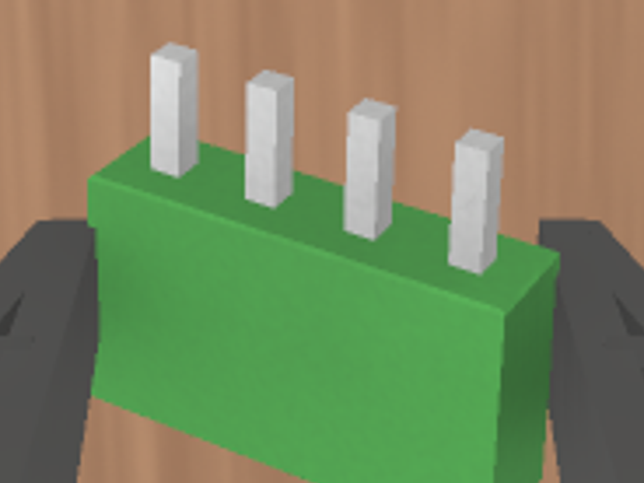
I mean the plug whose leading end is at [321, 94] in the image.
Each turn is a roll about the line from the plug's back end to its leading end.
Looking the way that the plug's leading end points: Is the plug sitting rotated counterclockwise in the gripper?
yes
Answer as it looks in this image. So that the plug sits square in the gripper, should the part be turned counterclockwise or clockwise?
counterclockwise
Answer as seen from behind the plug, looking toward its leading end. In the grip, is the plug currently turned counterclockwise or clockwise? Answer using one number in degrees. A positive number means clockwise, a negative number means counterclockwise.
-30
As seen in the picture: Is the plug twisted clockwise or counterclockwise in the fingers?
clockwise
